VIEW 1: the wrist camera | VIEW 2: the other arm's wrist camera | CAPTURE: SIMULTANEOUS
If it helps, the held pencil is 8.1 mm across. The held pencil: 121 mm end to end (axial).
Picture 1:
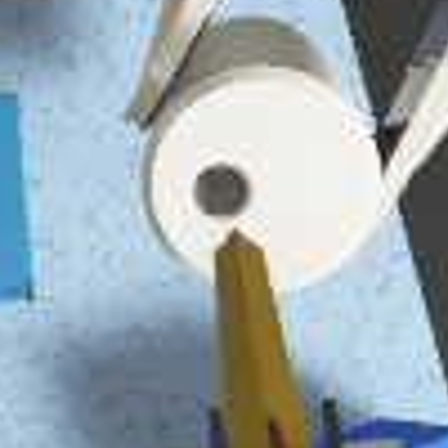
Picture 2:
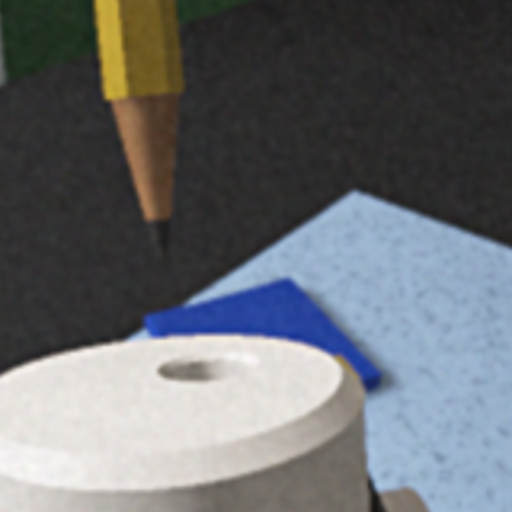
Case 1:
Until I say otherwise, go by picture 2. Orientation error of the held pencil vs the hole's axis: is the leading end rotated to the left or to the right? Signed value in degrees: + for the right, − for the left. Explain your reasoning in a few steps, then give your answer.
Leading end at [162, 257]
20 mm back along its center line: [141, 63]
If it were straight, that would be at [144, 64]
The difference has a component of 2.3 px to the left
At about 9.77 px/mm, that's 2.3 / 9.77 = 0.2 mm
Its rear end leans asin(0.2 / 20) = 1° that way, so its leading end points to the right
Final answer: +1
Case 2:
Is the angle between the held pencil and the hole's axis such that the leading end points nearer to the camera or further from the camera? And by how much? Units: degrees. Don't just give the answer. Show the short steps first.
If it were straight, the held pencil would be seen about 82° from end-on
It's seen about 79° from end-on
Its rear end leans 82 - 79 = 3° nearer to the camera, so its leading end points further from the camera
Final answer: 3° further
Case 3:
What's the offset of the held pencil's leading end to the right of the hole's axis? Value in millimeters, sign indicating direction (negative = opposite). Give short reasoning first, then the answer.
Leading end at [162, 257], hole at [207, 366]
Gap along the axis ≈ 11.6 mm
Pushed straight in, it lands at [173, 365]
Its miss has a component of 33.3 px to the left
Scale that way ≈ 9.65 px/mm
Offset = 33.3 / 9.65 = 3.5 mm
Final answer: -3.5
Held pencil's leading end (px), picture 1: [234, 230]
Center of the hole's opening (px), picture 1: [220, 192]
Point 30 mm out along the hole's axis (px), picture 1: [219, 248]
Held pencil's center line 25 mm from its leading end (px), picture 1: [241, 280]
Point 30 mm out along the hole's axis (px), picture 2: [179, 75]
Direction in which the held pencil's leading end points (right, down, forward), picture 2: [0.11, 0.99, -0.01]
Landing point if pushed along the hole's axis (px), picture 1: [233, 210]
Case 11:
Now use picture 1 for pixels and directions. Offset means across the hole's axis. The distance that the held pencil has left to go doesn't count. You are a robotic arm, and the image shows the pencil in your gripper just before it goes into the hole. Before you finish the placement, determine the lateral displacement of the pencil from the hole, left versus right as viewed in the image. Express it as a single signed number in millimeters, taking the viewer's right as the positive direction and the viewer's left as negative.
+2.1 mm
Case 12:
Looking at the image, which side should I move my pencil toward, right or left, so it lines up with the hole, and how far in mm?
Left, 2.1 mm
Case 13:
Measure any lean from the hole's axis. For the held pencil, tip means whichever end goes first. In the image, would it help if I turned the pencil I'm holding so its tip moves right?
Yes
